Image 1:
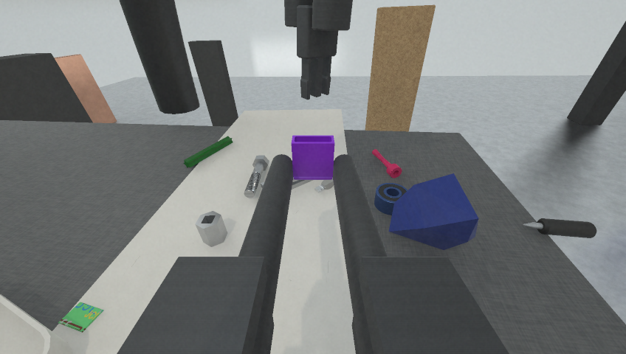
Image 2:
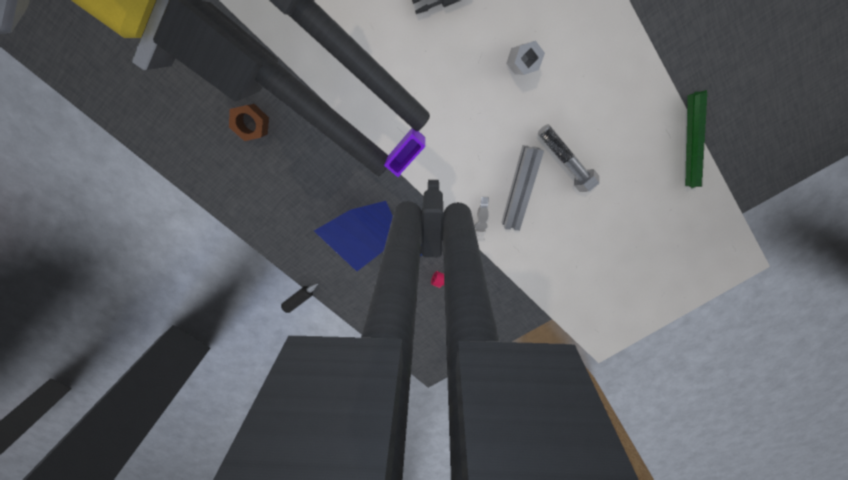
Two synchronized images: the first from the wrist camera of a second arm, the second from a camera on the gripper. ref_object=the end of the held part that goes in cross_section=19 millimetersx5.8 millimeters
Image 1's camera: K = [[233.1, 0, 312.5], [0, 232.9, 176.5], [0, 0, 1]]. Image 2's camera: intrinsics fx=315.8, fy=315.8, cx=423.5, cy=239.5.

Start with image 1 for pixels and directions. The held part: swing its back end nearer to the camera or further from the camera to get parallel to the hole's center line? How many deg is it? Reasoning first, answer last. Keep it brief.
If it were straight, the held part would be seen about 74° from end-on
It's seen about 74° from end-on
Its back end leans 74 - 74 = 0°
Answer: 0°
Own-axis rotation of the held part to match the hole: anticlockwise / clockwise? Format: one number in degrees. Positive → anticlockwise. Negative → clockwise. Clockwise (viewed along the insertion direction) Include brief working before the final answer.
Across its leading end, its midline runs from (304,98) to (325,93)
Matched to the hole, that would run from (300,95) to (329,96)
So it's rolled about 42° anticlockwise
Answer: -42
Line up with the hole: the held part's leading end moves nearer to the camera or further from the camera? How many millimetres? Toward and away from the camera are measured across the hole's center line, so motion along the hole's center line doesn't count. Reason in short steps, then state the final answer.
Image 1: leading end at (315,95), hole at (312,139)
Image 2: leading end at (433,195), hole at (404,156)
Let g be the gap along the axis, d the offset away from image 1's camera, and s the offset to the right in image 1
s ≈ 1.3 mm
In image 1 it looks 24.9 mm out along the axis: 0.9 g + 0.44 d = 24.9
In image 2 it looks 18.7 mm across the axis (right is positive): 0.88 d - 0.48 s = 18.7
Solving: g = 16.9 mm, d = 22.0 mm
Answer: 22.0 mm nearer
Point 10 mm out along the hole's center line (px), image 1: (312,121)
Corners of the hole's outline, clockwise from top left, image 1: (294,136), (331,136), (331,142), (294,142)
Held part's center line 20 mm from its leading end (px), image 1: (317,57)
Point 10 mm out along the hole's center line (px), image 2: (403,161)
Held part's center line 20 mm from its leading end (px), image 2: (432,211)
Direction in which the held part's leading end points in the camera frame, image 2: [0.03, -0.51, 0.86]
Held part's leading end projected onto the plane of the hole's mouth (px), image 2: (432,184)
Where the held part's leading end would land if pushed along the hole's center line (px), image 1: (315,123)
